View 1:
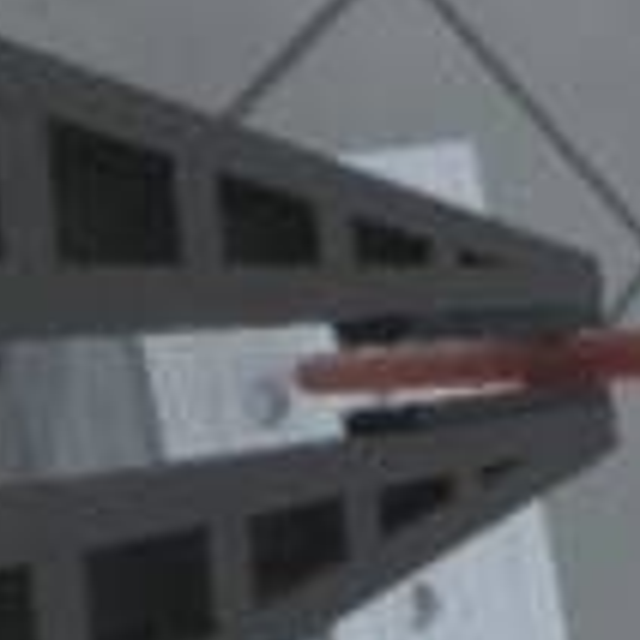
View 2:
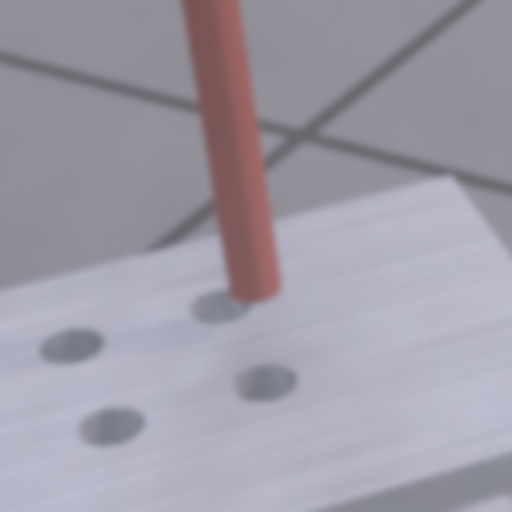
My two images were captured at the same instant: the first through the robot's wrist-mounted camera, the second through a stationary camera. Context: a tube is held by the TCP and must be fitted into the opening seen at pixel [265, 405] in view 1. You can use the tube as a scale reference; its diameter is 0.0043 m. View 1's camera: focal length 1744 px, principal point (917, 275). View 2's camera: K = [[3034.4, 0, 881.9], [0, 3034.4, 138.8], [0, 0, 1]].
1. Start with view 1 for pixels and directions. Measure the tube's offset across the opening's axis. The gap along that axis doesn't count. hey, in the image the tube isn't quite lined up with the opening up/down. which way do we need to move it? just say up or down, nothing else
down

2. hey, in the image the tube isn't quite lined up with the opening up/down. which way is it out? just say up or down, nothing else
up

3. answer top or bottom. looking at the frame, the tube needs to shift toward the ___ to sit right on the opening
bottom

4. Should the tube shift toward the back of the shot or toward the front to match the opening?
Toward the front

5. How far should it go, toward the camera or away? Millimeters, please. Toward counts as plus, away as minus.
+3.6 mm

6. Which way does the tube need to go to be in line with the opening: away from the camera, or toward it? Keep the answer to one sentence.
It needs to go toward the camera.
